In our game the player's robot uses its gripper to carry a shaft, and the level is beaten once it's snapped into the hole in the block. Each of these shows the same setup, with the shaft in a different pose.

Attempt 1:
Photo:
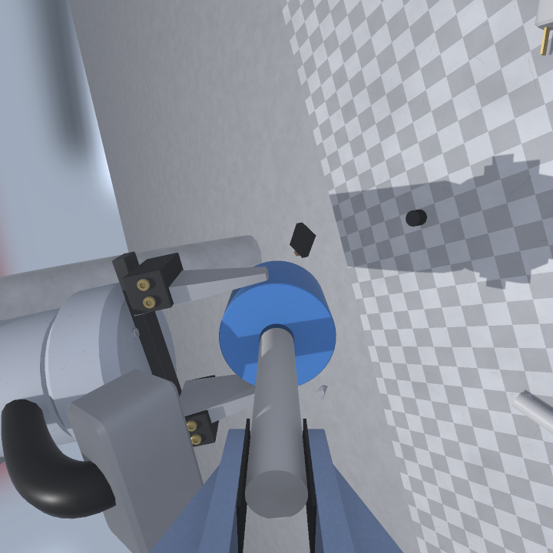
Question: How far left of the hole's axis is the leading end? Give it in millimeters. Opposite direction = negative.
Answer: 0.0

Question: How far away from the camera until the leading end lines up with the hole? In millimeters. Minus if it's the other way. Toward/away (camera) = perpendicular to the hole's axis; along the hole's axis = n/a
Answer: -0.3

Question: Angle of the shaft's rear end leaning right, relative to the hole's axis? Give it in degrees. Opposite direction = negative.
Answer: -0.1

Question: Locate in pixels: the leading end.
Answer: (276, 343)

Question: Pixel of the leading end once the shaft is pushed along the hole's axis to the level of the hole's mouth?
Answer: (276, 340)

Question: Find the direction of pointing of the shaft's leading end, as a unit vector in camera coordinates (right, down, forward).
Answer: [0.00, -0.29, 0.96]

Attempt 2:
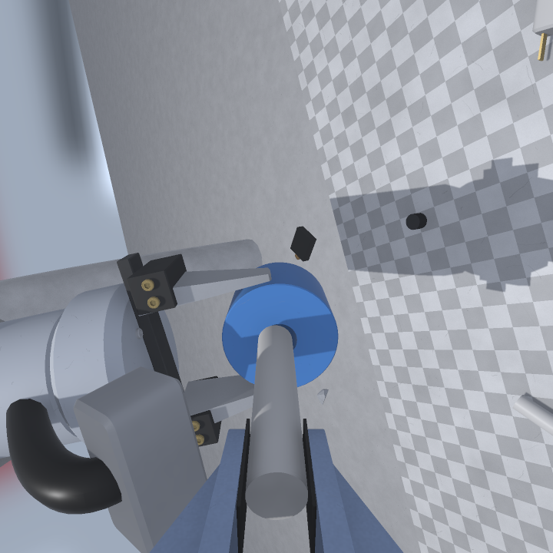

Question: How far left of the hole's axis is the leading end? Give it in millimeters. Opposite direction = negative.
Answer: +1.9

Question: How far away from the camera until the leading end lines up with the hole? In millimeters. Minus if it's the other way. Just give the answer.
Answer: +1.8

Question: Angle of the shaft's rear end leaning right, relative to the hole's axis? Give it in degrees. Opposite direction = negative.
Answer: +0.5

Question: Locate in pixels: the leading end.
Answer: (275, 340)

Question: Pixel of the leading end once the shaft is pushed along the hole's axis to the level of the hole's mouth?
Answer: (275, 336)

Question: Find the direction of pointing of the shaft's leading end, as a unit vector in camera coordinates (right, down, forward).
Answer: [-0.01, -0.32, 0.95]

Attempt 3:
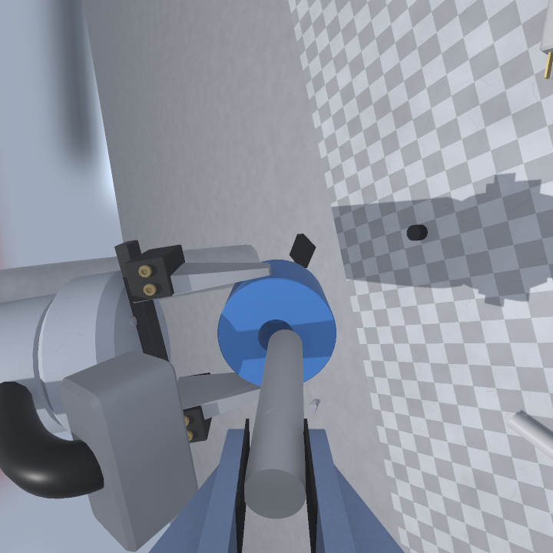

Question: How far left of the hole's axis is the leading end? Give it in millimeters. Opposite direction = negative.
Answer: -4.2

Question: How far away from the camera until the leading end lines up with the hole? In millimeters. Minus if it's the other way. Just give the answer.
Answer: -3.9

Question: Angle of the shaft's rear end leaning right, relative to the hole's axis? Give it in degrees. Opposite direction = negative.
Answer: -3.1

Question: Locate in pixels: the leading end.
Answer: (285, 345)

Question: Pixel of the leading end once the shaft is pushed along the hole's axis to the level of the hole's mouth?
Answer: (285, 344)

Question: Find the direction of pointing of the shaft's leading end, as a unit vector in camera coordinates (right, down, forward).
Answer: [0.06, -0.28, 0.96]

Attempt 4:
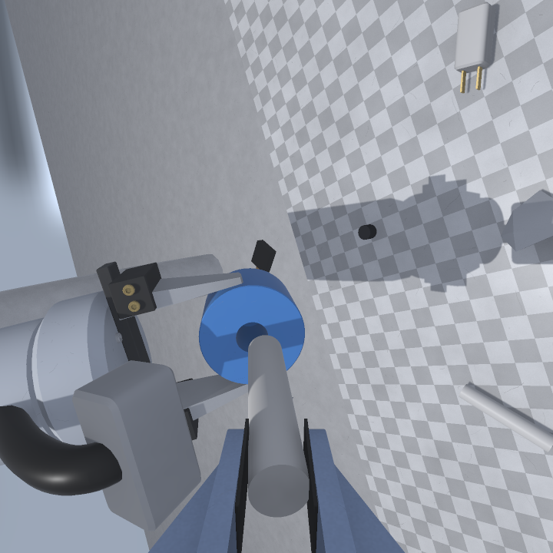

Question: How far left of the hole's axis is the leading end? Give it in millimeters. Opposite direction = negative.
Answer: -4.9

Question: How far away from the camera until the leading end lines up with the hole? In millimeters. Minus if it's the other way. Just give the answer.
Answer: +0.9

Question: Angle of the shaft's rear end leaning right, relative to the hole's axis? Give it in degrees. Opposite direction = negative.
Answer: -2.6

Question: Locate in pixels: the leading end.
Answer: (264, 350)

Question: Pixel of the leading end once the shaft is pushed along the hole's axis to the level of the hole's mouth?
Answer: (261, 334)

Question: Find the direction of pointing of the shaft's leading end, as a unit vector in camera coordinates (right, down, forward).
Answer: [-0.08, -0.23, 0.97]

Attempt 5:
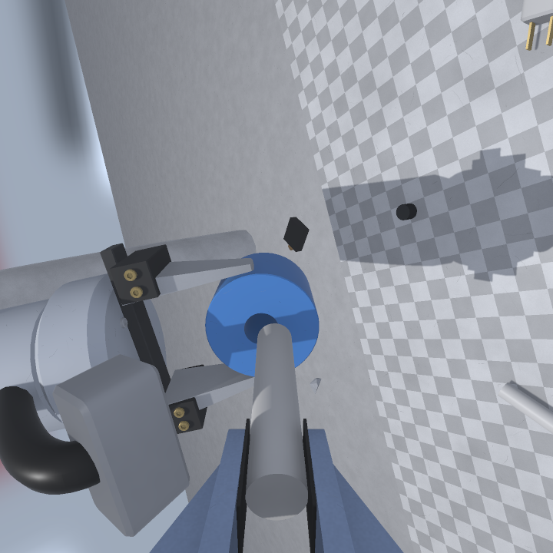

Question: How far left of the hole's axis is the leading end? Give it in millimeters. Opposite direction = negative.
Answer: -6.2

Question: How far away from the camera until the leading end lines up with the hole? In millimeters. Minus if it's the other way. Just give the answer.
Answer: -0.3

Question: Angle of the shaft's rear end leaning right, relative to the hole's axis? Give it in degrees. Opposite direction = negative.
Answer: +0.5

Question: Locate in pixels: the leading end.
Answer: (274, 338)

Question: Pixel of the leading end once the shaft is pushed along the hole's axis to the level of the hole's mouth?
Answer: (274, 330)

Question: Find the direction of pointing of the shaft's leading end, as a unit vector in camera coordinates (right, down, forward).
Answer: [-0.01, -0.33, 0.94]

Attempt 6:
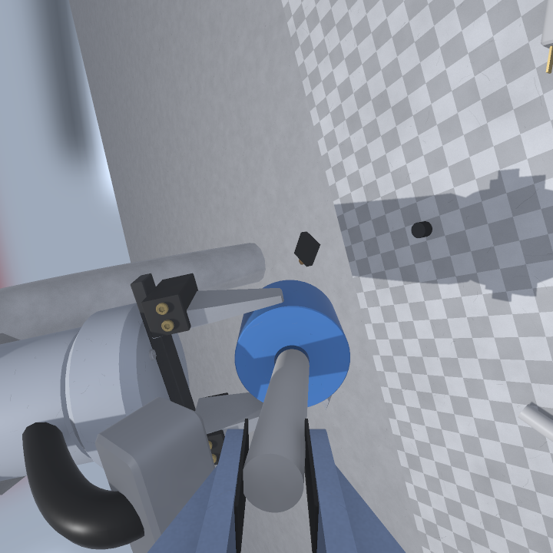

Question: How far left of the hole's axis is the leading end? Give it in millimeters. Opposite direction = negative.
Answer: -0.2

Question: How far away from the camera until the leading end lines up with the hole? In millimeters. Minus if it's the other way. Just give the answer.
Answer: -0.5

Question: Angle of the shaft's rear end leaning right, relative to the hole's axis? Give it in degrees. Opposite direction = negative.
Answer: -5.4

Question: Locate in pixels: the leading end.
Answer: (292, 365)

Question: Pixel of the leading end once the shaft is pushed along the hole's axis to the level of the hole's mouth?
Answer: (292, 362)

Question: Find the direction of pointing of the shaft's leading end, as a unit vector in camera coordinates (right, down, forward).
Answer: [0.11, -0.12, 0.99]

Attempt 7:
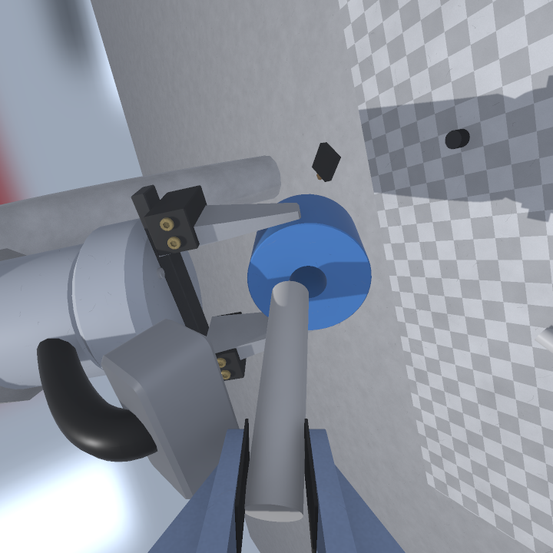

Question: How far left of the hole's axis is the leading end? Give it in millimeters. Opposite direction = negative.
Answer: +7.7

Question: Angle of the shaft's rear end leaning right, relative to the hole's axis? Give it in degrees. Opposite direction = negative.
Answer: -3.1

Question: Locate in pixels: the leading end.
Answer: (290, 294)

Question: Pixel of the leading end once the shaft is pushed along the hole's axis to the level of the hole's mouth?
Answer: (290, 282)

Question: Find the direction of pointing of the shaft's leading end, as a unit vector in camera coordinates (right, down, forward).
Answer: [0.08, -0.68, 0.73]

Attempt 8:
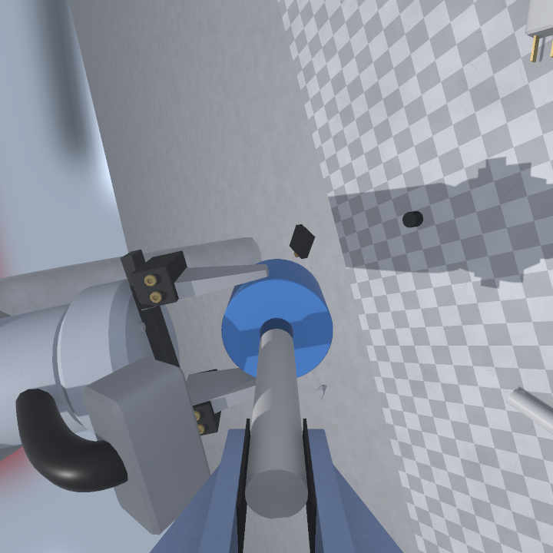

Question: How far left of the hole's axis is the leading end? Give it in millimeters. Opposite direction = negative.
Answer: 0.0

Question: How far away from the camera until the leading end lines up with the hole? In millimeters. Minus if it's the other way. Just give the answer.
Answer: 0.0

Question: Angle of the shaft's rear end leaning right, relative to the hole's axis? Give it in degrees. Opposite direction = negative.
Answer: 0.0

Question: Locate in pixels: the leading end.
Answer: (276, 344)

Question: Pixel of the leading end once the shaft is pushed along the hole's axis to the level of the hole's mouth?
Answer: (276, 333)

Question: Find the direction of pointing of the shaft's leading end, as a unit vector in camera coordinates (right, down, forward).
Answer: [0.00, -0.29, 0.96]
